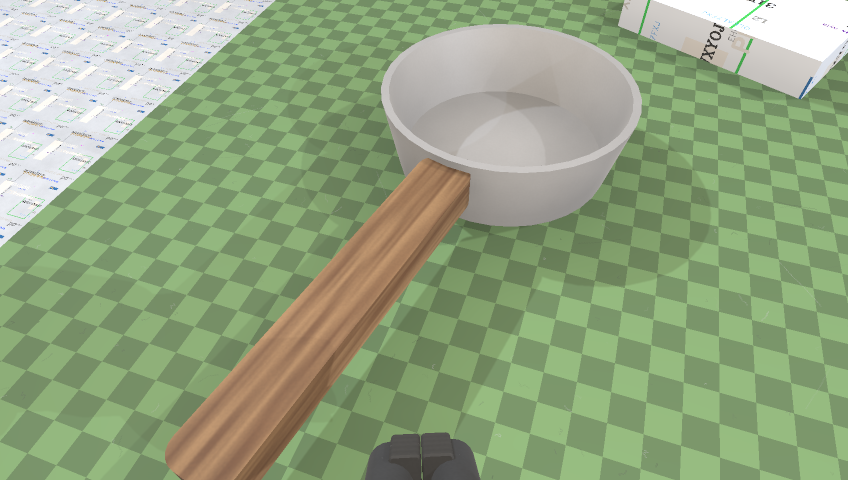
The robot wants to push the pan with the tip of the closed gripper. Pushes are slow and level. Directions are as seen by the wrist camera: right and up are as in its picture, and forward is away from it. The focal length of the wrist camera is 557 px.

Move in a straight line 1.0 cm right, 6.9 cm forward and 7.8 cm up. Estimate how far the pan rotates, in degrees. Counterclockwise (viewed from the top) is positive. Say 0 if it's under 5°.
-14

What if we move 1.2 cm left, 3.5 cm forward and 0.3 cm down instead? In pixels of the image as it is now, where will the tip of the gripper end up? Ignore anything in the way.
(386, 427)

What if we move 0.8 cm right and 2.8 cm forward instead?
(446, 426)
